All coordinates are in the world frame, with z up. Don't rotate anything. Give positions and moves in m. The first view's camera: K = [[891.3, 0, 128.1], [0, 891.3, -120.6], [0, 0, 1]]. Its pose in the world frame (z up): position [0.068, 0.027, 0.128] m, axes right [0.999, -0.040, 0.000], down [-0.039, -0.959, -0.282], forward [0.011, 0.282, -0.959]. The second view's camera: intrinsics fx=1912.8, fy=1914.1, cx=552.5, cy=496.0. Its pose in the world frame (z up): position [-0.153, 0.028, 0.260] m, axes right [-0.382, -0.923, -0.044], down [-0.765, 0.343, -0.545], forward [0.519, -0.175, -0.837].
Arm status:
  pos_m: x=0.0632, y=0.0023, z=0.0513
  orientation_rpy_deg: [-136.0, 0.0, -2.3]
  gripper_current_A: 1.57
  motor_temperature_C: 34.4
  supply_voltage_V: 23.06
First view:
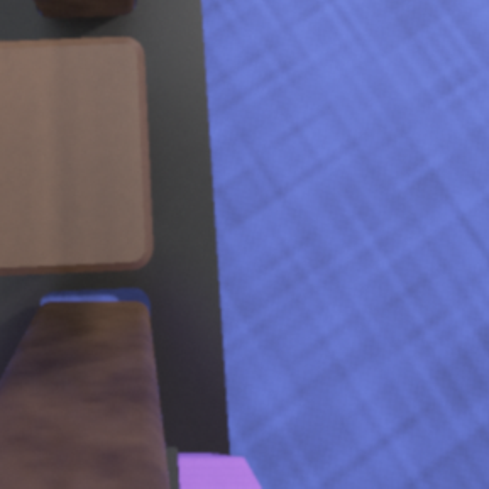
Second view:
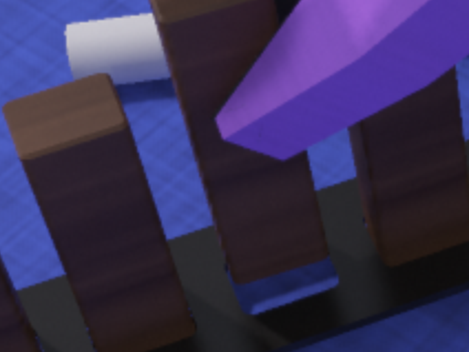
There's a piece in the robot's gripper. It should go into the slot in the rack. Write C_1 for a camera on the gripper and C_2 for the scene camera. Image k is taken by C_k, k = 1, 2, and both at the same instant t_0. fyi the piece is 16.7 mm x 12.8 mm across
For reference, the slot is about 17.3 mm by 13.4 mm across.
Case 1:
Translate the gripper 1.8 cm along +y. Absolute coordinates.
x=0.0632, y=0.0203, z=0.0513
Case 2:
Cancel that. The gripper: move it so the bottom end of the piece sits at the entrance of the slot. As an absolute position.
x=0.0634, y=0.0021, z=0.0444
